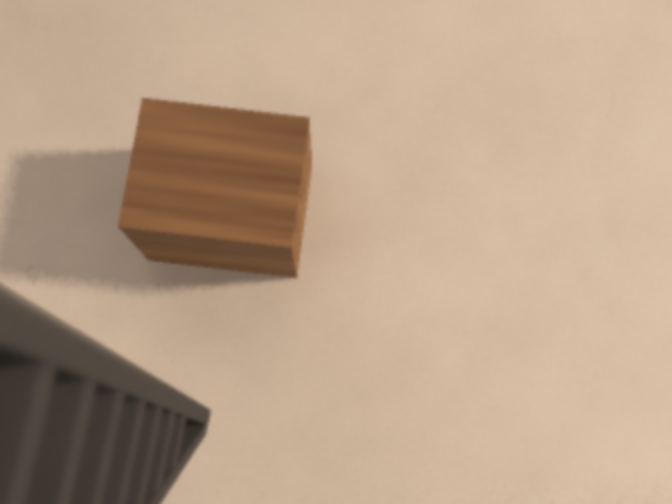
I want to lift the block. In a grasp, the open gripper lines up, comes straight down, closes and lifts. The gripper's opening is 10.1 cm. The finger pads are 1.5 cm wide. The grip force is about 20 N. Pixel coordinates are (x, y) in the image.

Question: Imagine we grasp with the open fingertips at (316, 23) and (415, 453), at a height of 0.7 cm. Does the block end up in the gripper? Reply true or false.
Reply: false
